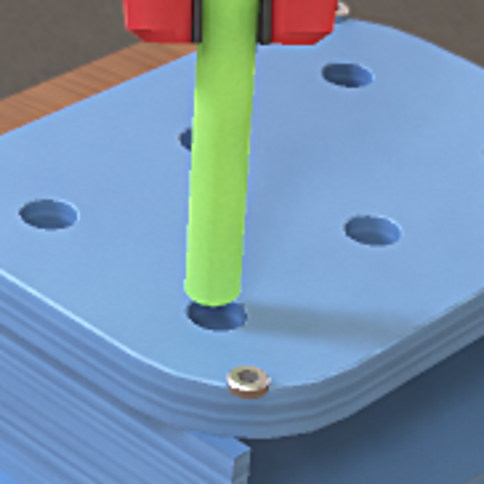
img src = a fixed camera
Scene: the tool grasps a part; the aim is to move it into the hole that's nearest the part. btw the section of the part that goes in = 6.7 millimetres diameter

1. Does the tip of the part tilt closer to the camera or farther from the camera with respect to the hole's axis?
Farther

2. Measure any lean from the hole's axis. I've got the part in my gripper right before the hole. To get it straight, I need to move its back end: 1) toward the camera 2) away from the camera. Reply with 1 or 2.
2
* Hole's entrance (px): (217, 312)

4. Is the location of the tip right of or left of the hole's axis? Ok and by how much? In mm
Left, 0.8 mm

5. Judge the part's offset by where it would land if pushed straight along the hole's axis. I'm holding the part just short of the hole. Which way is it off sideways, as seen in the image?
Left.
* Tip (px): (212, 293)
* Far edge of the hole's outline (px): (218, 296)

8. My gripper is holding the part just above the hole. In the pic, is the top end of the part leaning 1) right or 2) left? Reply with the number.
2

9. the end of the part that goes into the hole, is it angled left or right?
right
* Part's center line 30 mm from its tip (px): (224, 81)
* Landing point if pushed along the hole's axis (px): (210, 313)
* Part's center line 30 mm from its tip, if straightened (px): (233, 76)
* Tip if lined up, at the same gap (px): (219, 293)
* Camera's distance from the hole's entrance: 29.6 cm
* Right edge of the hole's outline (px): (247, 315)
